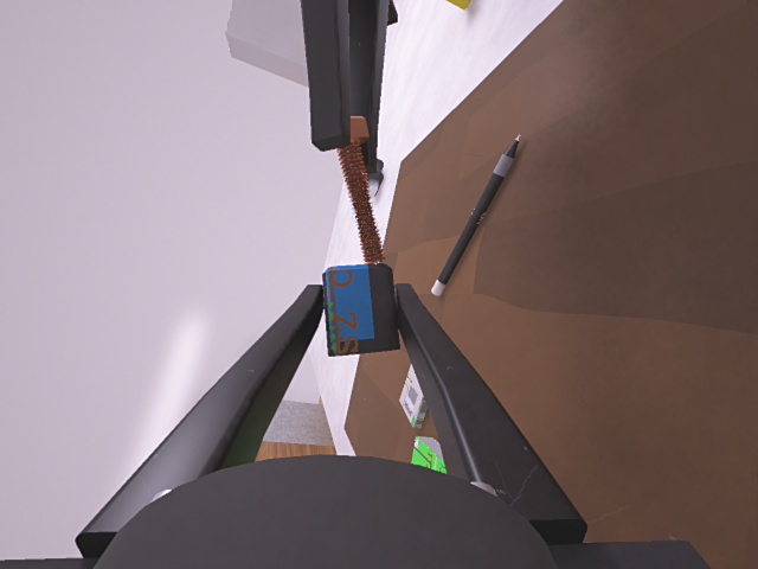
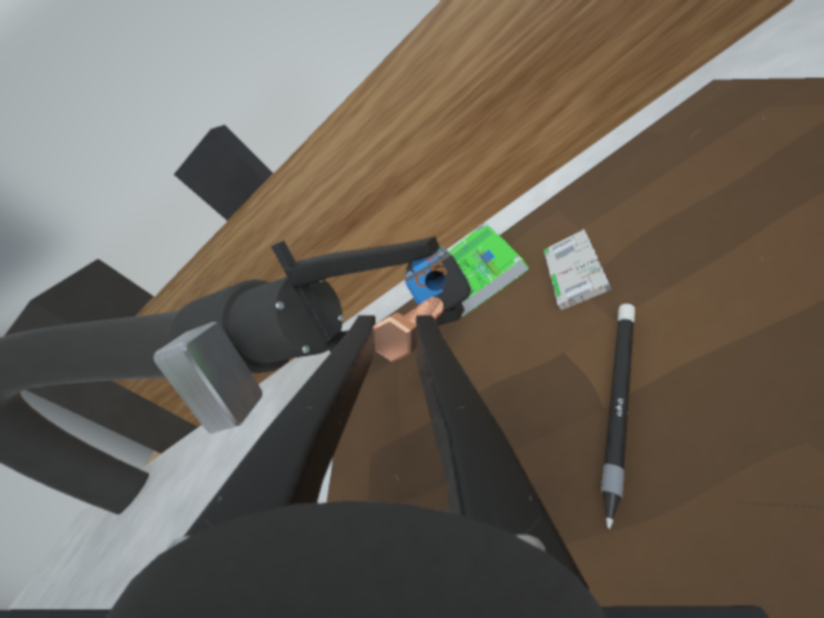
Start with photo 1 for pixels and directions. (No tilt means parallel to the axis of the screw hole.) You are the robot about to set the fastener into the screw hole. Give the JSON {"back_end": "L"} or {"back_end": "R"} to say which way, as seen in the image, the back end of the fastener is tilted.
{"back_end": "L"}
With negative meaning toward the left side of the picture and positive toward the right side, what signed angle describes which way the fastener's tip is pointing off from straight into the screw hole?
+9°
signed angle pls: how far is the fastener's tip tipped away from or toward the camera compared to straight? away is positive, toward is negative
+20°
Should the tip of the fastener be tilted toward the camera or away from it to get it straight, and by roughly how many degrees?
Toward the camera, 20°
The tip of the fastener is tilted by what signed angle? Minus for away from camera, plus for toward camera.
-20°
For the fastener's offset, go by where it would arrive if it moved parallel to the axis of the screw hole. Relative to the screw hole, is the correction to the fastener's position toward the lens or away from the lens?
Away from the lens
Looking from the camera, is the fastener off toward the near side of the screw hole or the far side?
Near side
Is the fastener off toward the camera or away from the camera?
toward the camera
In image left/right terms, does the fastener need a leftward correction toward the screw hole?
Yes
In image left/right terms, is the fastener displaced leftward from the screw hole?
No
